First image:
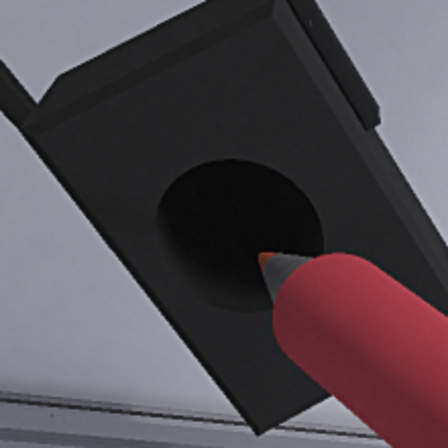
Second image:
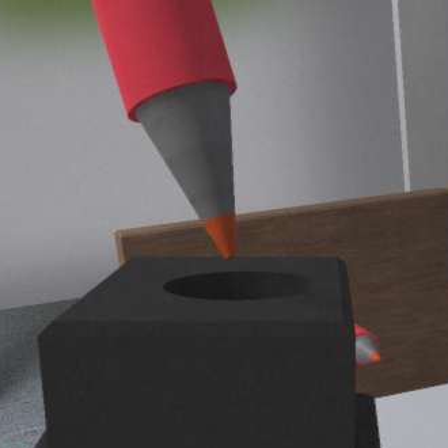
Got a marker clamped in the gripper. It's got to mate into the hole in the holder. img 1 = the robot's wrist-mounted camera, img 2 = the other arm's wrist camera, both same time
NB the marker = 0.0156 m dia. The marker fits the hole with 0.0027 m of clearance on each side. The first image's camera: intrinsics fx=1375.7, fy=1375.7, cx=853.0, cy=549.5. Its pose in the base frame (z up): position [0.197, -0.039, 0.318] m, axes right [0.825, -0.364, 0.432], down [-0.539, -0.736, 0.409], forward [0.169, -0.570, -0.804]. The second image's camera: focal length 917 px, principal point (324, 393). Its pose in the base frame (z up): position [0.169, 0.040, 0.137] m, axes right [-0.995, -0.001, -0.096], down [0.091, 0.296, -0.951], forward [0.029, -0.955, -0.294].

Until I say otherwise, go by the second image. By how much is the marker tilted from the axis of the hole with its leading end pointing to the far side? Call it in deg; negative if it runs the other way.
-16
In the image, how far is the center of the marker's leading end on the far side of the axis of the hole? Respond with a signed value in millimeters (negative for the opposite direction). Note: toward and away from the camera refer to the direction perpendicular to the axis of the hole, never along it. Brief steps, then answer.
The second image: leading end at (231, 257), hole at (240, 284)
The first image: leading end at (264, 257), hole at (240, 237)
Let g be the gap along the axis, d the offset away from the second image's camera, and s the offset to the right in the second image
s ≈ -1.2 mm
In the second image it looks 3.8 mm out along the axis: 0.98 g + 0.19 d = 3.8
In the first image it looks 3.0 mm across the axis (right is positive): 0.68 d - 0.73 s = 3.0
Solving: g = 3.3 mm, d = 3.1 mm
Final answer: 3.1
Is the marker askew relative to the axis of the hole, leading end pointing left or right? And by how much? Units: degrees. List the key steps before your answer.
Leading end at (231, 257)
30 mm back along its center line: (165, 45)
If it were straight, that would be at (223, 24)
The difference has a component of 61.3 px left
At about 7.6 px/mm, that's 61.3 / 7.6 = 8.1 mm
Its tail end leans asin(8.1 / 30) = 16° that way, so its leading end points right
Final answer: 16 degrees right
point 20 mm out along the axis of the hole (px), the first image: (238, 281)
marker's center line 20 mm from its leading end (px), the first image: (327, 308)
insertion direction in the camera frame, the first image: [-0.35, -0.45, 0.82]
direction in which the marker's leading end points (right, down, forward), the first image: [-0.66, -0.45, 0.60]
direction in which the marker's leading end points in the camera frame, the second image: [0.29, 0.95, 0.06]
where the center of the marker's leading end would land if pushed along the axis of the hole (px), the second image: (231, 280)
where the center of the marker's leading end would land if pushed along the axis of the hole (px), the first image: (264, 251)
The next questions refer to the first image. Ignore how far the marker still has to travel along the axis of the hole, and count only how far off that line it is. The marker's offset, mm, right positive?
3.0 mm
